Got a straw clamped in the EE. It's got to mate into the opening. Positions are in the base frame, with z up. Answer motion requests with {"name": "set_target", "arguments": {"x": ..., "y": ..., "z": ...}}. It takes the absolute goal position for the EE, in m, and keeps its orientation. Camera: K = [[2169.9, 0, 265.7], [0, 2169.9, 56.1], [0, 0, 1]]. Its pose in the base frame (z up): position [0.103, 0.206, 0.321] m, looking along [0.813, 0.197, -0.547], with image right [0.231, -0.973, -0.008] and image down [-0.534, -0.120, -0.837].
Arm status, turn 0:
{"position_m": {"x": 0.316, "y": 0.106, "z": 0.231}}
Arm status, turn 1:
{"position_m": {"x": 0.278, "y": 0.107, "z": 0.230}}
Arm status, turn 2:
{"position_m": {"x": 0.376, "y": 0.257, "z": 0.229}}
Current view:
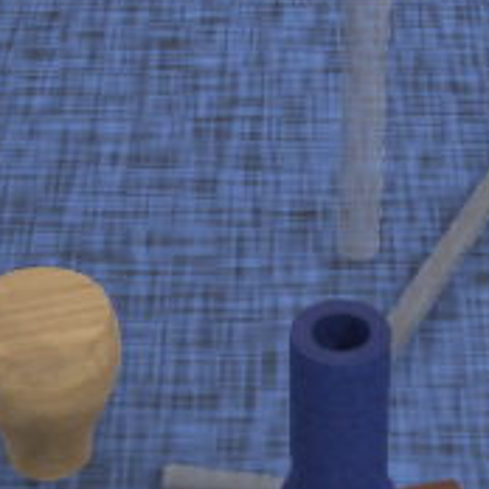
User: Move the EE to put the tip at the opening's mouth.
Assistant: {"name": "set_target", "arguments": {"x": 0.368, "y": 0.258, "z": 0.218}}

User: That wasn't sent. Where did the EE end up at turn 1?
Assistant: {"x": 0.278, "y": 0.107, "z": 0.230}

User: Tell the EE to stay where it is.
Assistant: {"name": "set_target", "arguments": {"x": 0.376, "y": 0.257, "z": 0.229}}
